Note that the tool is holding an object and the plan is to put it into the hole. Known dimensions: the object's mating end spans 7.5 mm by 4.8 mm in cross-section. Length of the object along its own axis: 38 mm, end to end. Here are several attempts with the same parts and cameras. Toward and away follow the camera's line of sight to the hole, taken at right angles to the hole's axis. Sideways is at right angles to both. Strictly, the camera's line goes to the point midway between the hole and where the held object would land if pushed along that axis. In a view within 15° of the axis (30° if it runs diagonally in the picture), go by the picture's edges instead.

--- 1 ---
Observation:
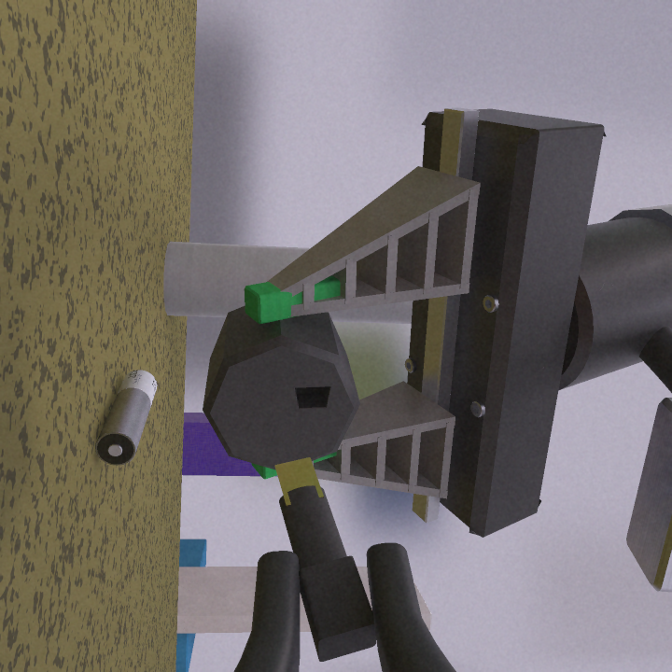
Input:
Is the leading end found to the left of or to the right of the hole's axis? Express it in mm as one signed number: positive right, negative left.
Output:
-6
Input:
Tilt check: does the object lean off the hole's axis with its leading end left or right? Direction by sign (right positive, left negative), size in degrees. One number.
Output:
-10
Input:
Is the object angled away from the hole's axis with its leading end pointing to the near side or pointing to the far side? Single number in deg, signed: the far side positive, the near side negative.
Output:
-16
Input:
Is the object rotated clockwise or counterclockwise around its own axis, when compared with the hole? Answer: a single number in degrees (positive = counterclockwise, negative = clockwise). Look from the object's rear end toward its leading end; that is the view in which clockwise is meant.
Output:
4
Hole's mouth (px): (312, 397)
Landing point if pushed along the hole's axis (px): (287, 399)
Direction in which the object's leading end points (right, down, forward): [-0.29, -0.61, 0.74]

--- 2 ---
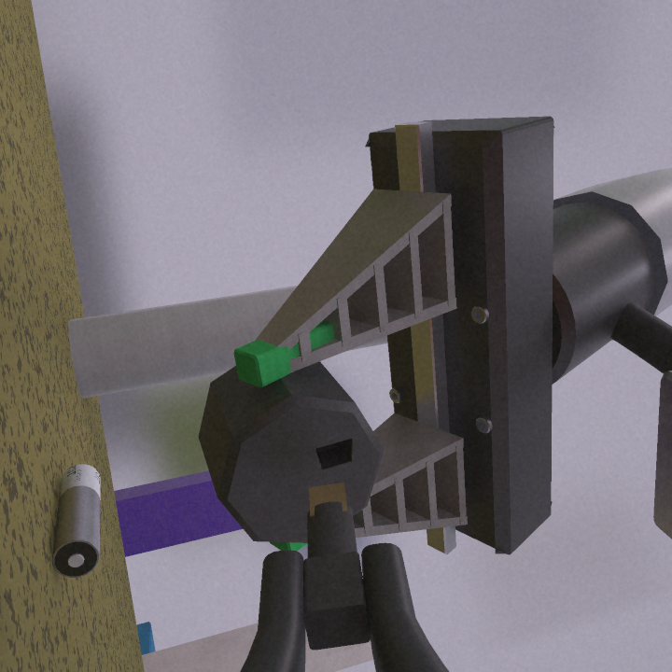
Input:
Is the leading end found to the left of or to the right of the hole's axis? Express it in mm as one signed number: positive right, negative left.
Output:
-6
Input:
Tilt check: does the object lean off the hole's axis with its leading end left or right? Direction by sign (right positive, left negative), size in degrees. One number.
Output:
14
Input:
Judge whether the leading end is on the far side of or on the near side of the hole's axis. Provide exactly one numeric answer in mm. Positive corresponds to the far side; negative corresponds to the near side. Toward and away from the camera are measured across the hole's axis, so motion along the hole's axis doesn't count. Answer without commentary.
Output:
2
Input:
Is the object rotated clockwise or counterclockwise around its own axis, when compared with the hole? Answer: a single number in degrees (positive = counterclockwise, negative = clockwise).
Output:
1
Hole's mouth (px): (335, 455)
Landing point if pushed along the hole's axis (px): (318, 476)
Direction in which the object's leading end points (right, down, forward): [-0.05, -0.34, 0.94]

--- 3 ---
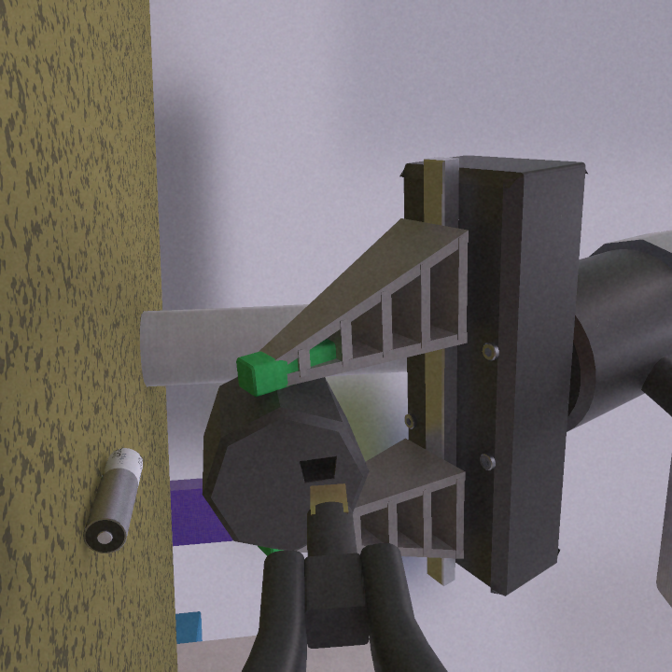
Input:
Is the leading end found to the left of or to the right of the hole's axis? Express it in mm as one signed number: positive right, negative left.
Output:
1
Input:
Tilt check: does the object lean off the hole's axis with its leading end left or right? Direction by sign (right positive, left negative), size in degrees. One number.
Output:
7
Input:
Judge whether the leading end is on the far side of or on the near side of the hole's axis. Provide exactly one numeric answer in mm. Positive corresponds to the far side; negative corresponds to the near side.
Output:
-1
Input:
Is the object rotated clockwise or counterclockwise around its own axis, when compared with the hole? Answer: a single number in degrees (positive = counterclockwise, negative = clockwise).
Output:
0
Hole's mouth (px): (318, 470)
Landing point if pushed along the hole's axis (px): (319, 464)
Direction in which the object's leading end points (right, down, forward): [-0.05, -0.34, 0.94]

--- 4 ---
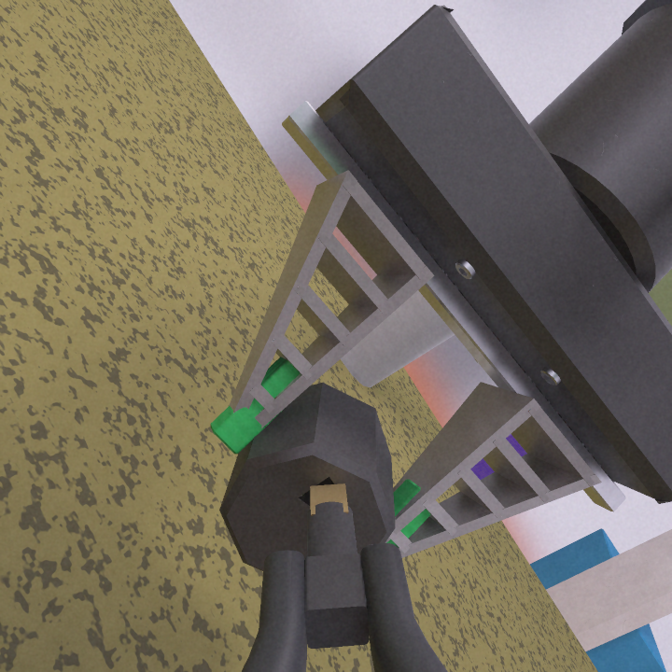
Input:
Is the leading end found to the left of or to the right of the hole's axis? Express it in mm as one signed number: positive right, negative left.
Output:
1
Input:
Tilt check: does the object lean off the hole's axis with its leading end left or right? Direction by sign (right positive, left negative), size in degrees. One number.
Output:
-5
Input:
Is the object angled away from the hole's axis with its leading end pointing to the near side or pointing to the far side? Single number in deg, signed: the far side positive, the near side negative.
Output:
2
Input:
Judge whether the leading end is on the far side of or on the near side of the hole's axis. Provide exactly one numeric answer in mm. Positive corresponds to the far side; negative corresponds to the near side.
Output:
-1
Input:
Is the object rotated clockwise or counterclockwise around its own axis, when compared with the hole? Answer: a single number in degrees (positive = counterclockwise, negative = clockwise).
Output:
-37
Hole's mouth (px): (322, 496)
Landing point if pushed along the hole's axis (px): (328, 492)
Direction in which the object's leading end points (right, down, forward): [-0.05, -0.34, 0.94]

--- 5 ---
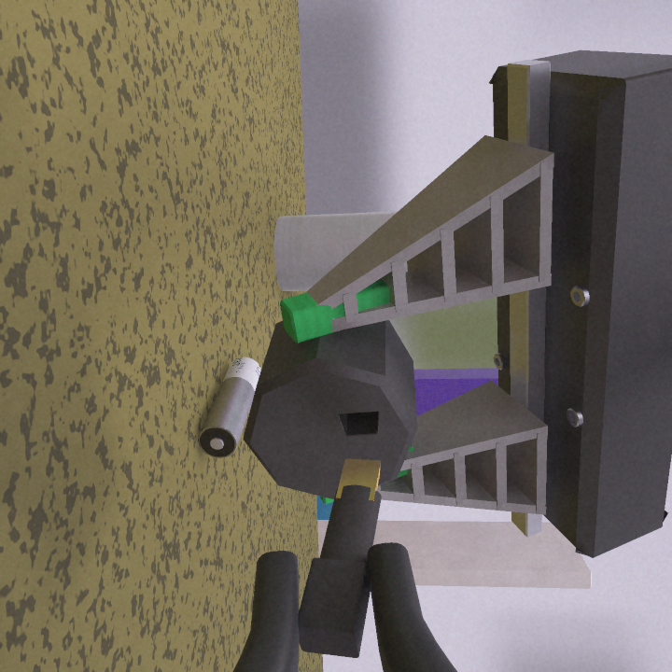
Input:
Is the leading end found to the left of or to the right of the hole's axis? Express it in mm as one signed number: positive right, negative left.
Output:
1
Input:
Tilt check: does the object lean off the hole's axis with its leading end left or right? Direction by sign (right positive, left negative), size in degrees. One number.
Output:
7
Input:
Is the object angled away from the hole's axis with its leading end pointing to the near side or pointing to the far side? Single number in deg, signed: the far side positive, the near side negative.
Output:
-10
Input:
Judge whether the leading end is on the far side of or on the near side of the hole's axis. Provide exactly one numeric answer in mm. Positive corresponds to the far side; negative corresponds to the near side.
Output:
5
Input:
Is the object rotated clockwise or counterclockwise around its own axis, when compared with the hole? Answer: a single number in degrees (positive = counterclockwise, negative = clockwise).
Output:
0
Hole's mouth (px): (359, 424)
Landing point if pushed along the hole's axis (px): (365, 441)
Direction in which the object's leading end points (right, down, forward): [0.19, -0.61, 0.77]

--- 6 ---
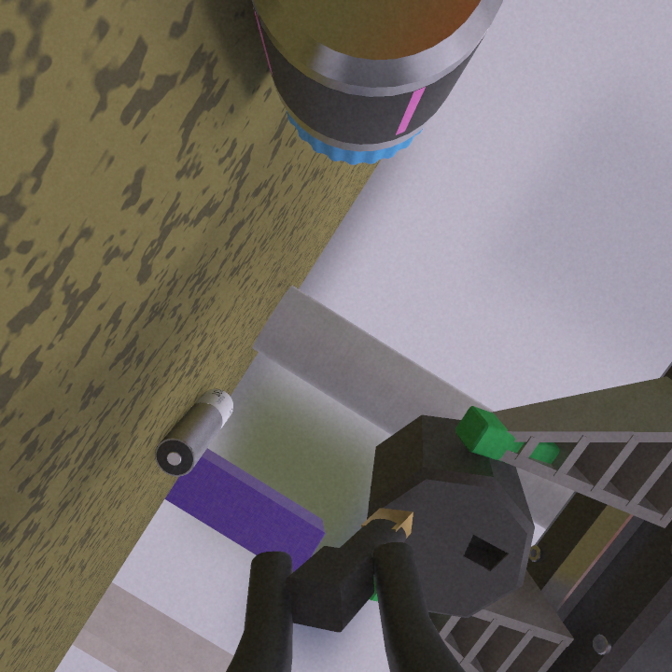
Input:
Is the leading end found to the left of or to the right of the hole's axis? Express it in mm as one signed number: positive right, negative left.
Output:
-18
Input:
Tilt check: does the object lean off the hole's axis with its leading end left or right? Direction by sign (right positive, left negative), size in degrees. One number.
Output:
19
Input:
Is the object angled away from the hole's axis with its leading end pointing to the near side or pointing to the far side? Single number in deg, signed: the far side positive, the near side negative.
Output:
11
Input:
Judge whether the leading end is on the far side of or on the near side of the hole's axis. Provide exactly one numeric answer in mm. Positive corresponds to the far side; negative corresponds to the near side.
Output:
-12
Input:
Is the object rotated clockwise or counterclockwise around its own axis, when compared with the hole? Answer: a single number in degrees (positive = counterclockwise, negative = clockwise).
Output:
34
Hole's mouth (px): (483, 554)
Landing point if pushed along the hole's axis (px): (398, 509)
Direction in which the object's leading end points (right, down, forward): [0.44, -0.11, 0.89]

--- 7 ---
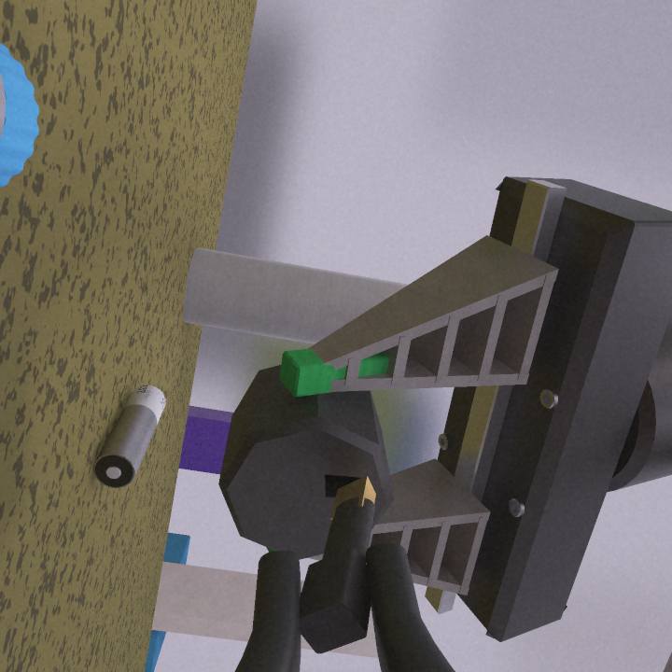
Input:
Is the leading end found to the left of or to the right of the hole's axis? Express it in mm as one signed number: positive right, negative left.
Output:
3
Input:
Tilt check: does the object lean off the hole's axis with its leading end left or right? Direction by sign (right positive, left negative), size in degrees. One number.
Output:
11
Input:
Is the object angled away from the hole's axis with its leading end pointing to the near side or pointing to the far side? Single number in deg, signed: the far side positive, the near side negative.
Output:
3
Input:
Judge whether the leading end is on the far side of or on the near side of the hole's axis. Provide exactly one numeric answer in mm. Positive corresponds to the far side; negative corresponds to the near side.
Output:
-2
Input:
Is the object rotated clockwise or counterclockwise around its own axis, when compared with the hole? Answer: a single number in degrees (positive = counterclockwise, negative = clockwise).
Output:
41
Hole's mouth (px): (342, 487)
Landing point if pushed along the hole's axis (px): (357, 480)
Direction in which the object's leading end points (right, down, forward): [0.15, -0.38, 0.91]

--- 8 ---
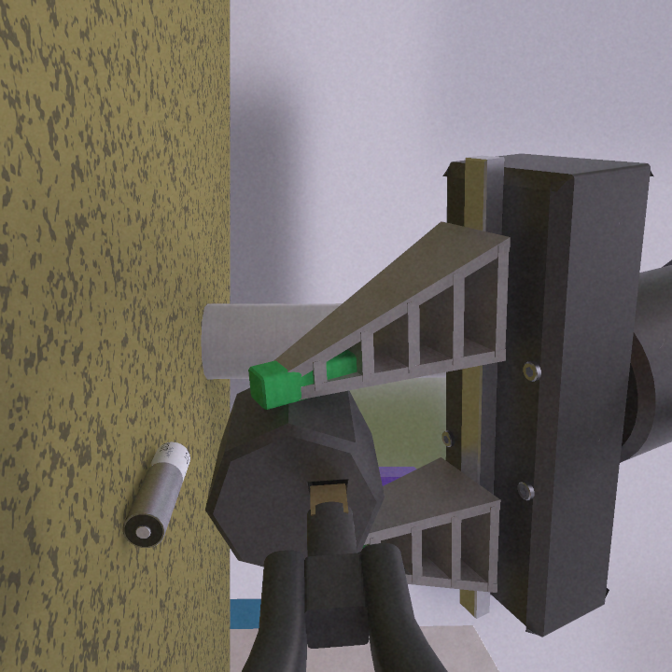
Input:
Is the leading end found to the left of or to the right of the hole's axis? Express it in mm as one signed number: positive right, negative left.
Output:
0
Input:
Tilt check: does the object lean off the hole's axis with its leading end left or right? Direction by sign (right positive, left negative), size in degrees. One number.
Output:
0
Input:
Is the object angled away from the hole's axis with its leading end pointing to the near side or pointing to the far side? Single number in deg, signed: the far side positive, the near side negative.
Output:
0
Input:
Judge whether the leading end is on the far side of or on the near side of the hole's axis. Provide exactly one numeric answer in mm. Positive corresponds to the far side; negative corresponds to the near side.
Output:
0
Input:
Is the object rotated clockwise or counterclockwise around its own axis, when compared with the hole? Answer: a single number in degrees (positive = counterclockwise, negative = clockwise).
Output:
0
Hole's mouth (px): (328, 492)
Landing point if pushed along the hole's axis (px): (328, 492)
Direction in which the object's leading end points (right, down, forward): [-0.05, -0.34, 0.94]
